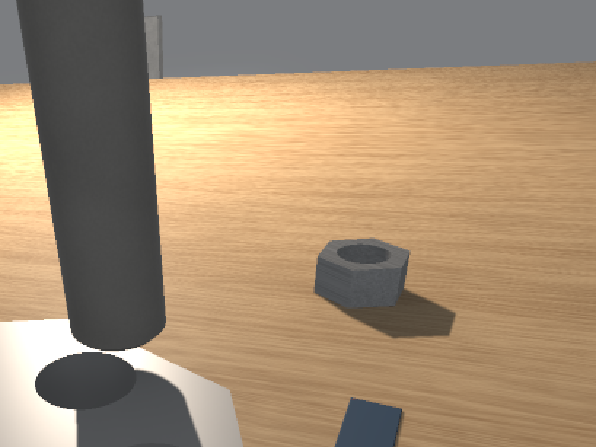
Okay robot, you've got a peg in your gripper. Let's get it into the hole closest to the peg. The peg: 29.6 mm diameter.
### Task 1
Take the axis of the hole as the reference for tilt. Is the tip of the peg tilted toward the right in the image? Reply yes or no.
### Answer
yes
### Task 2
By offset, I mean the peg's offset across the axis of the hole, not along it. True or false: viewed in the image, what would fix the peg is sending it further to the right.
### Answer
False
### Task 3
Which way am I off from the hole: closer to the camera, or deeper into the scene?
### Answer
Deeper into the scene.
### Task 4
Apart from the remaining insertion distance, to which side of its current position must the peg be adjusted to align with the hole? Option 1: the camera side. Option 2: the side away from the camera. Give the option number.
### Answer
1
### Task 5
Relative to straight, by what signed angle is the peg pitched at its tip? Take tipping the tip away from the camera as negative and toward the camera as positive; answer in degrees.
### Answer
-1.6°
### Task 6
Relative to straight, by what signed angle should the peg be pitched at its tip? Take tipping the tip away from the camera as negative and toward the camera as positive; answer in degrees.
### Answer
+1.6°
